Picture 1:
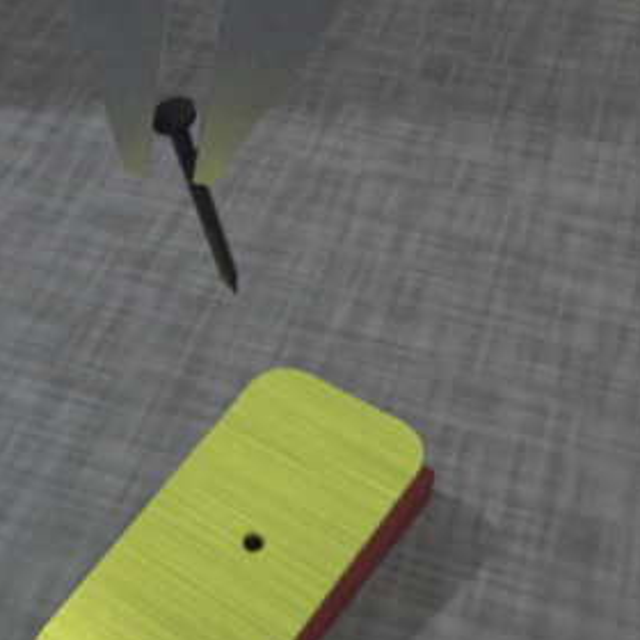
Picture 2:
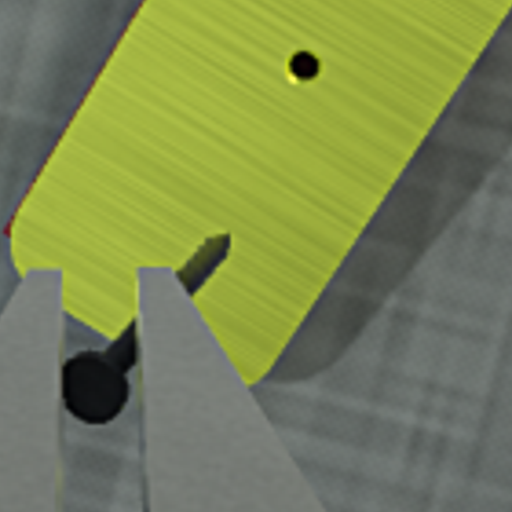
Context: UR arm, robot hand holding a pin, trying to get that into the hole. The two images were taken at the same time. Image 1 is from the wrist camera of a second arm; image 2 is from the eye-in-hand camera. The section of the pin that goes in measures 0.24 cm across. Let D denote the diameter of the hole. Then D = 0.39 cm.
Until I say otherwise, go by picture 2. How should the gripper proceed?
Swing the pin's tail end 12° to the right and 4° toward the viewer, pivoting on its tip. Shift the pin 2.7 mm to the right and 2.5 mm away from the viewer. Then slide it straight in.
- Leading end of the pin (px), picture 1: (235, 293)
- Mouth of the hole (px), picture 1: (252, 541)
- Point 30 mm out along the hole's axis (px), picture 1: (251, 449)
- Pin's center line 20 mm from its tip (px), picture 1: (197, 184)
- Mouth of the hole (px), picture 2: (304, 67)
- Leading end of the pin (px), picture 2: (229, 234)
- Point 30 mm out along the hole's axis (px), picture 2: (283, 147)
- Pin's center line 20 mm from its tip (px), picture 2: (145, 328)
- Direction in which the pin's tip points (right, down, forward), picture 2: [0.37, -0.19, 0.91]
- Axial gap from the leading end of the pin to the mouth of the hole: 62.8 mm
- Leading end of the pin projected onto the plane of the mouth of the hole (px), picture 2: (287, 41)
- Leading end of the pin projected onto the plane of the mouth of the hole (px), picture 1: (243, 525)
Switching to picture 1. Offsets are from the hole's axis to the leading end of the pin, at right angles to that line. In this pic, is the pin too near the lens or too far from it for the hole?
Too far
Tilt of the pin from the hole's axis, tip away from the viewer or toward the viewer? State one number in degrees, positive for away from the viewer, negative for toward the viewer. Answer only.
-1
